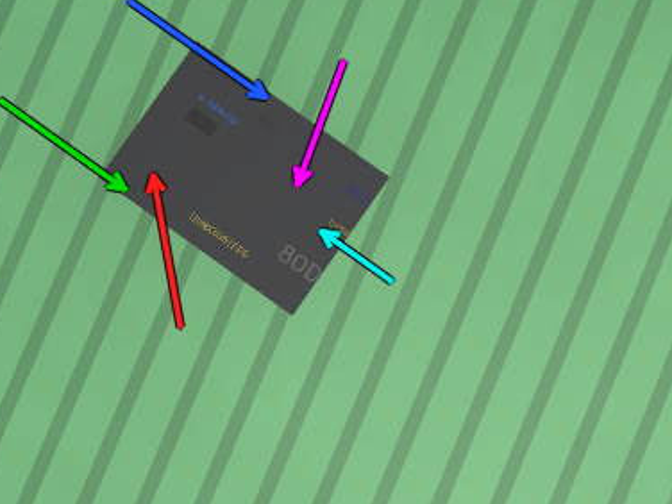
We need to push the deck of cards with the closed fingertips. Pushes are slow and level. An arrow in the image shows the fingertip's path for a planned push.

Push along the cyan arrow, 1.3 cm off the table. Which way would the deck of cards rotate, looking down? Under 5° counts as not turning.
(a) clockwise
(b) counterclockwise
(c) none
c

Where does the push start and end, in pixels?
From [391, 280] to [322, 231]
